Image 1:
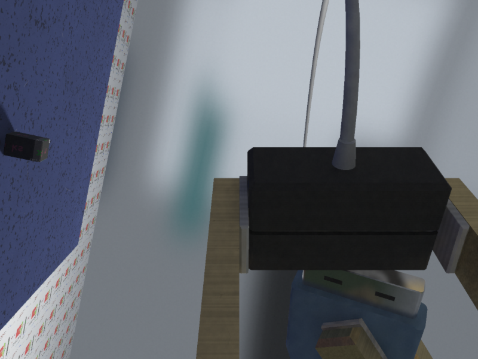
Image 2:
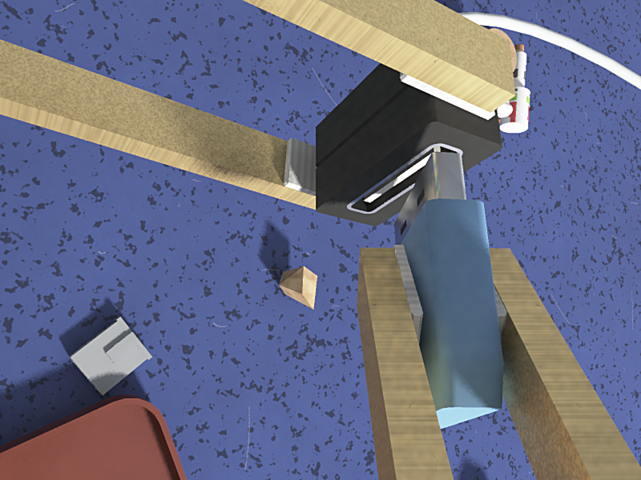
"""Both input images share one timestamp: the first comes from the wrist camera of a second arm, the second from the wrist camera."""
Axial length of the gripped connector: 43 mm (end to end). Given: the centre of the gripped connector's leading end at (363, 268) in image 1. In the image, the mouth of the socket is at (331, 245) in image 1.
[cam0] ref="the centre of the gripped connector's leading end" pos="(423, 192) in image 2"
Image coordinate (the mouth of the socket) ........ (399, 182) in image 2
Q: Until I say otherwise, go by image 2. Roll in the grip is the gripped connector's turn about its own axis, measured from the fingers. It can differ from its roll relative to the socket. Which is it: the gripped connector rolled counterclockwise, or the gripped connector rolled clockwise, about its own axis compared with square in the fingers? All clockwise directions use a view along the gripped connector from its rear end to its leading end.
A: Clockwise
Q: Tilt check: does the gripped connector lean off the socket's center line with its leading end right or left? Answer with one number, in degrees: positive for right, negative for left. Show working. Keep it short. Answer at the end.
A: Leading end at (423, 192)
30 mm back along its center line: (436, 344)
If it were straight, that would be at (436, 344)
The difference has a component of 0.0 px left
At about 5.81 px/mm, that's 0.0 / 5.81 = 0.0 mm
Its rear end leans asin(0.0 / 30) = 0° that way
Answer: 0
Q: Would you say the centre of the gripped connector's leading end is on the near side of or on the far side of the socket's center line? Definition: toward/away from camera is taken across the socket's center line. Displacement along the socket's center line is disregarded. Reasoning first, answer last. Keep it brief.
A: Image 2: leading end at (423, 192), socket at (399, 182)
Image 1: leading end at (363, 268), socket at (331, 245)
Let g be the gap along the axis, d the offset away from image 2's camera, and s the offset to the right in image 2
s ≈ 4.7 mm
In image 2 it looks 2.3 mm out along the axis: 0.88 g + 0.47 d - 0.01 s = 2.3
In image 1 it looks 8.9 mm across the axis (right is positive): -0.91 d + 0.42 s = 8.9
Solving: g = 6.7 mm, d = -7.6 mm
Answer: Near side
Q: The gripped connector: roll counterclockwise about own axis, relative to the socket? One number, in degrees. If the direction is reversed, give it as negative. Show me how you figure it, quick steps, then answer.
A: Across its leading end, its midline runs from (410, 191) to (437, 193)
Matched to the socket, that would run from (412, 189) to (434, 195)
So it's rolled about 24° counterclockwise
Answer: 24
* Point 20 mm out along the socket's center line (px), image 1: (323, 299)
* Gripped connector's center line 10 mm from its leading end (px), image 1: (357, 294)
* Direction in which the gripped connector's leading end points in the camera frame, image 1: [0.00, -0.84, -0.55]
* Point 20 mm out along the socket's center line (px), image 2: (405, 271)
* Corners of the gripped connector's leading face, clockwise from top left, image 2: (431, 150), (463, 152), (417, 225), (393, 224)
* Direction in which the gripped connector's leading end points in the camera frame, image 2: [0.00, -0.92, 0.39]
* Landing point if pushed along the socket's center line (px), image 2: (421, 162)
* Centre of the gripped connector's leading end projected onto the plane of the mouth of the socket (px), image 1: (367, 248)
